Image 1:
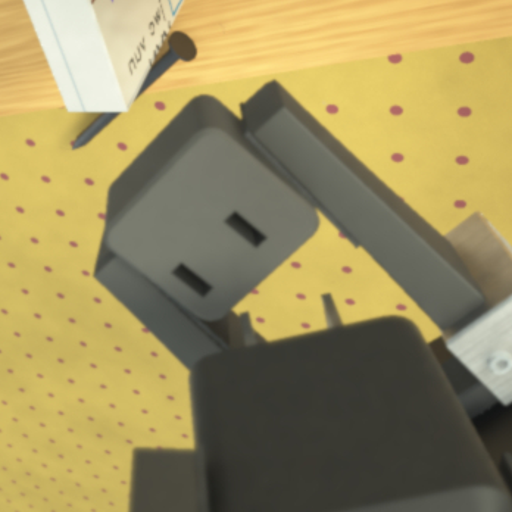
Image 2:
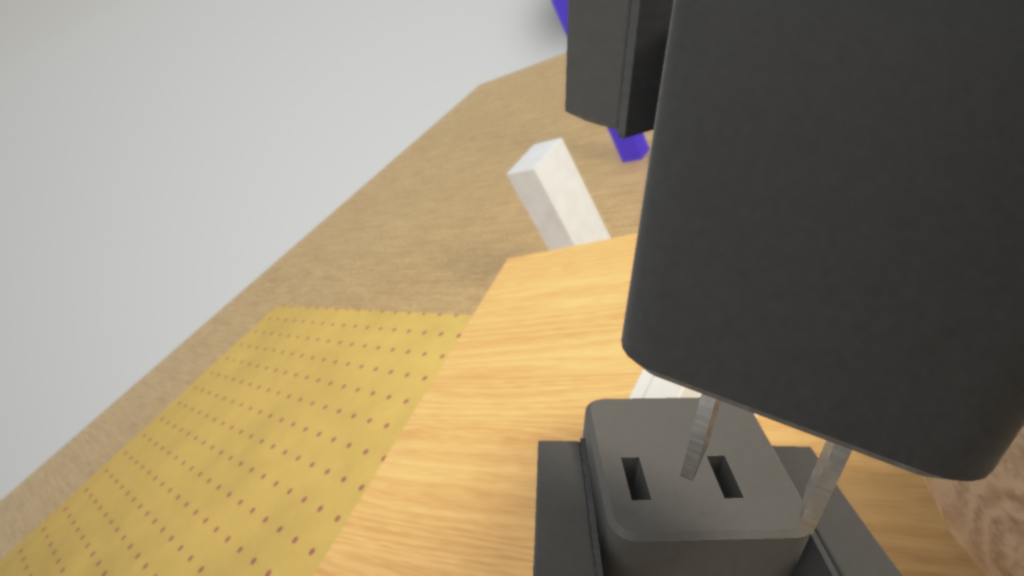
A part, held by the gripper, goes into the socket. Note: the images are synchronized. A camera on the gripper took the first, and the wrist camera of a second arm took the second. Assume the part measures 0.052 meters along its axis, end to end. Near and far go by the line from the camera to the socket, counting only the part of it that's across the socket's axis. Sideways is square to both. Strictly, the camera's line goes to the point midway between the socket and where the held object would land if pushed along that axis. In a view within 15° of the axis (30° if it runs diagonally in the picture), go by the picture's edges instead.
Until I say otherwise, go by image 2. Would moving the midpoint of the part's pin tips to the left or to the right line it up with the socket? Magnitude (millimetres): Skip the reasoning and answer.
8.0 mm left
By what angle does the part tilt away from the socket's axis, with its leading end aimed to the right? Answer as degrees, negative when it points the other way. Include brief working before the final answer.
Leading end at [748, 486]
30 mm back along its center line: [830, 255]
If it were straight, that would be at [825, 255]
The difference has a component of 5.4 px to the right
At about 12.84 px/mm, that's 5.4 / 12.84 = 0.4 mm
Its rear end leans asin(0.4 / 30) = 1° that way, so its leading end points to the left
Final answer: -1
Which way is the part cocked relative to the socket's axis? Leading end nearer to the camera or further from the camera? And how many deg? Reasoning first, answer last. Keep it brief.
If it were straight, the part would be seen about 45° from end-on
It's seen about 45° from end-on
Its rear end leans 45 - 45 = 0°
Final answer: 0°
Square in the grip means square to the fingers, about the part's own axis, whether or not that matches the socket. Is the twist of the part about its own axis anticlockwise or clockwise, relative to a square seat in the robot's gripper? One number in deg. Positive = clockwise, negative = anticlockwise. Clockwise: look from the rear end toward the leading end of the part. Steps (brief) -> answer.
Across its leading end, its midline runs from [687, 460] to [815, 515]
Square in the fingers, that would run from [694, 450] to [809, 527]
So it's rolled about 17° anticlockwise
Final answer: -17
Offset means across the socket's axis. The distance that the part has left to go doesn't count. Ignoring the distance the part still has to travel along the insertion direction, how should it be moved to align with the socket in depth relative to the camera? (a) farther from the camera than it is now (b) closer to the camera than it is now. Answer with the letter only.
a
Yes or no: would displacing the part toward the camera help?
No
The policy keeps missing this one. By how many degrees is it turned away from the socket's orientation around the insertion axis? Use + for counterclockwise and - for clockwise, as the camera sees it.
-34°
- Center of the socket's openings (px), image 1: [218, 255]
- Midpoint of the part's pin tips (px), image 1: [287, 318]
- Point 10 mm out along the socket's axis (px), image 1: [223, 286]
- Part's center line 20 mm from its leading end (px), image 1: [311, 398]
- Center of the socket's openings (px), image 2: [680, 477]
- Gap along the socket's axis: 11.1 mm
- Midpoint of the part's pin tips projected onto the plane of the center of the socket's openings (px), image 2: [728, 546]
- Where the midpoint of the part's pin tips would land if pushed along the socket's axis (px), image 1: [277, 281]
